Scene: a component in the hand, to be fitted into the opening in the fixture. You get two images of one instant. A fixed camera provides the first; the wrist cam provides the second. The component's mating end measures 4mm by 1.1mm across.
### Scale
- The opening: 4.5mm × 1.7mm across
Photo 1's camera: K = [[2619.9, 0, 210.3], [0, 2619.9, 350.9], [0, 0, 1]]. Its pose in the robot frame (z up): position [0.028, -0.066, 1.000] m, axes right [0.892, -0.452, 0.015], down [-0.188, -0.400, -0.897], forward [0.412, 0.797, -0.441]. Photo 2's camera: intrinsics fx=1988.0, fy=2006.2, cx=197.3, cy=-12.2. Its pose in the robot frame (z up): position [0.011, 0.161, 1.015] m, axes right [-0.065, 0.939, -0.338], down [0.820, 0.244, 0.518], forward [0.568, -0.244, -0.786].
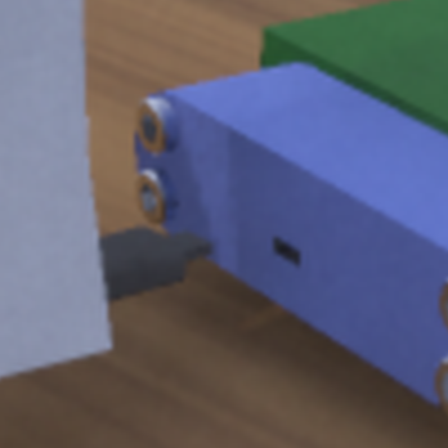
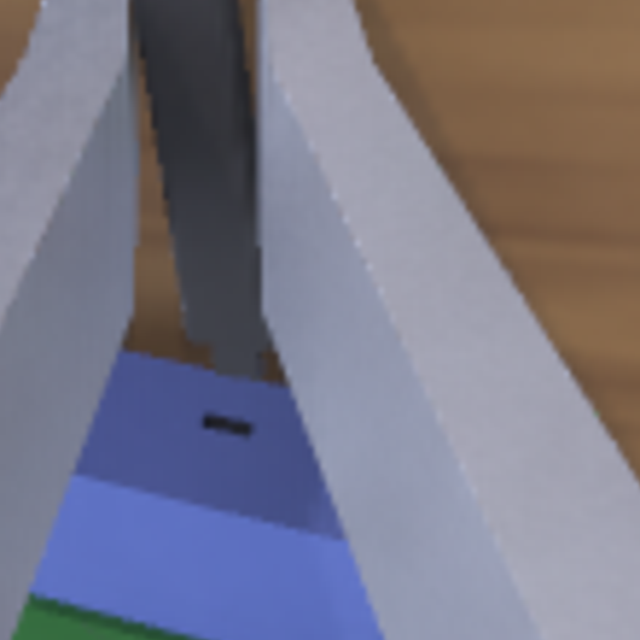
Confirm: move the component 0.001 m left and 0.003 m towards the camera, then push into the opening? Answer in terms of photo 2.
Not yet. That move goes the wrong way. Tilt the component's tail end 5° right, pivoting on its tip. Move the component 0.001 m left and 0.003 m away from the camera. Then push it straight in.
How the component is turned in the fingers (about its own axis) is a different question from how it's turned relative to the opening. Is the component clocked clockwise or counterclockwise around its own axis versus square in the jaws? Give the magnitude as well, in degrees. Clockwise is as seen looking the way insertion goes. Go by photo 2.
Hard to tell from this view: somewhere between 42° clockwise and 12° clockwise. A closer look or another angle would help.
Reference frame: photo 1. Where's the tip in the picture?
(200, 242)
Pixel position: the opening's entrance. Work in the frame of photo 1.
(286, 251)
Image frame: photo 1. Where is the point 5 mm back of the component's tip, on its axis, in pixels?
(157, 254)
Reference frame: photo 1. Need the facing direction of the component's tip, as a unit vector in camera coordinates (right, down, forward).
[0.79, -0.25, 0.56]
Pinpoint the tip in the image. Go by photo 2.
(240, 373)
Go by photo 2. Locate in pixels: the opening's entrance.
(227, 425)
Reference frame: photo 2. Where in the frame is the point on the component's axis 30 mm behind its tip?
(195, 70)
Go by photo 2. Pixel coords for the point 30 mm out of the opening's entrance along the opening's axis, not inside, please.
(216, 141)
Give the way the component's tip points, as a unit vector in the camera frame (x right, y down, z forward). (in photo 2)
[0.12, 0.84, 0.52]
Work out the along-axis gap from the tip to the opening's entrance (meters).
0.008 m
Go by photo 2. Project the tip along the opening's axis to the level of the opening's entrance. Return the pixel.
(242, 447)
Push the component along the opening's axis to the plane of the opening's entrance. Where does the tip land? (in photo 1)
(274, 223)
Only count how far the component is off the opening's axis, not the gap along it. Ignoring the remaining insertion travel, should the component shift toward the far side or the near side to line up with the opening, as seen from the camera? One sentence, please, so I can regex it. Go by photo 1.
It should shift toward the near side.
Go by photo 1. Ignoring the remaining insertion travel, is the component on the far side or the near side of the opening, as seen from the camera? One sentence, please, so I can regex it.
It is on the far side.
